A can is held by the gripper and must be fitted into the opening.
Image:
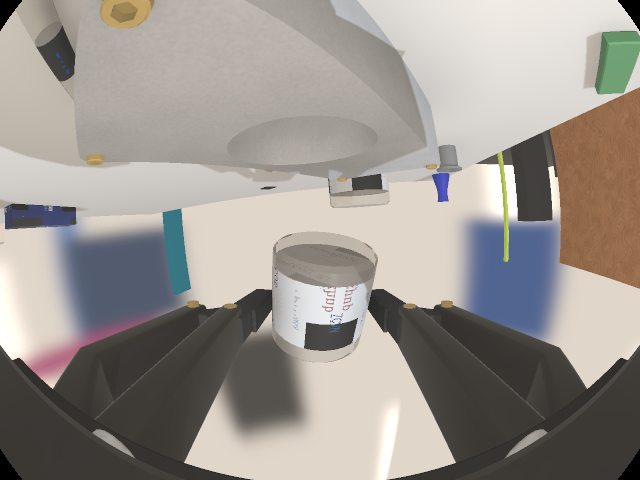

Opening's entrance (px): [302, 146]
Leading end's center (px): [326, 245]
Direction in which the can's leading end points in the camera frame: [0.10, -0.94, -0.31]
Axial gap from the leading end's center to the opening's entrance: 37.3 mm
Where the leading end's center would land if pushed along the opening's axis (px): [319, 163]
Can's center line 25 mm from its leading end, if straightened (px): [330, 298]

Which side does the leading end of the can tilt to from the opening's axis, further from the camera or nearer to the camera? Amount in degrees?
13.5° nearer

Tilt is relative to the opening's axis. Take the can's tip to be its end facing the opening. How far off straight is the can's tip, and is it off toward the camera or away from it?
13.5°, toward the camera

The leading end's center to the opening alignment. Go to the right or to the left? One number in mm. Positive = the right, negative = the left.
-6.2

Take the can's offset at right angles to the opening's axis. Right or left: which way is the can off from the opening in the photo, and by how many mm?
Right, 6.2 mm

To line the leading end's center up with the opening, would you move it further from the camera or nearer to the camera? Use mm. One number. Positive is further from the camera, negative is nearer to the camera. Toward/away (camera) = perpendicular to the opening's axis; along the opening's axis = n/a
-27.3

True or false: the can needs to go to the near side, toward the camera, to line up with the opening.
True

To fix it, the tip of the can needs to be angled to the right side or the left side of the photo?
It needs to be angled to the left side.

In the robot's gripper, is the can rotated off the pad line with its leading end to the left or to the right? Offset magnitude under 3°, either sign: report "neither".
Right
